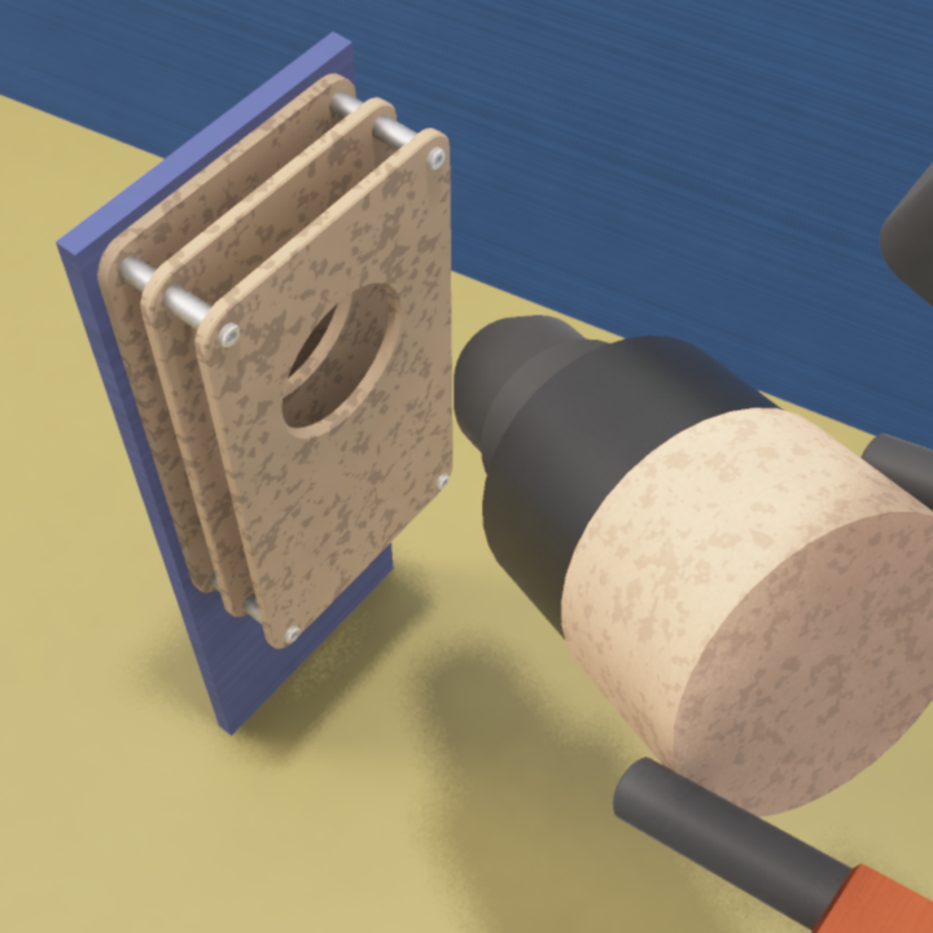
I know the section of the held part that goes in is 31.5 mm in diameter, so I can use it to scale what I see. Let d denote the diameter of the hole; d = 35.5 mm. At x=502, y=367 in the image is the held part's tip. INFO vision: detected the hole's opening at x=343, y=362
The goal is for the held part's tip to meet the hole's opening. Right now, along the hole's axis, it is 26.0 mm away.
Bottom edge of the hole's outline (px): x=298, y=433
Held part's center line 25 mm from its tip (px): x=562, y=423
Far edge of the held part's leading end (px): x=534, y=393
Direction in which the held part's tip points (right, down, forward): [-0.45, -0.49, 0.74]
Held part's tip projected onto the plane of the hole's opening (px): x=408, y=307

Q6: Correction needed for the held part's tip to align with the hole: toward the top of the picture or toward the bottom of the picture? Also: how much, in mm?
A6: 17.2 mm down

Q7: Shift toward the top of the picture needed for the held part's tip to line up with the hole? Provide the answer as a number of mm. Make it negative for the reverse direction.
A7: -17.2

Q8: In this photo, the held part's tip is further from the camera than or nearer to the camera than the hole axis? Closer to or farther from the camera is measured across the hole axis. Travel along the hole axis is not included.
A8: Further

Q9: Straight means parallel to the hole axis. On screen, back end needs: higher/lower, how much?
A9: Higher, 8°

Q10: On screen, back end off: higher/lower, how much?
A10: Lower, 8°

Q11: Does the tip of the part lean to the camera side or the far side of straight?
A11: It leans to the far side, by 29°.

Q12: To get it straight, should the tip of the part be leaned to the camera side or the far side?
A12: Lean it 29° to the camera side.
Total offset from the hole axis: 20.9 mm
